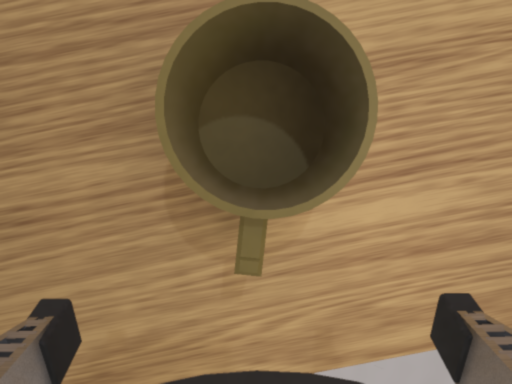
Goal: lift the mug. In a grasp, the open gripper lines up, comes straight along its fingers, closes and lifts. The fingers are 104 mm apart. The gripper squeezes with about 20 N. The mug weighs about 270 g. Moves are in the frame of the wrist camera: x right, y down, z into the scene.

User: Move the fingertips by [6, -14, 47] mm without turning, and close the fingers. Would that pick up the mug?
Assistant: No.
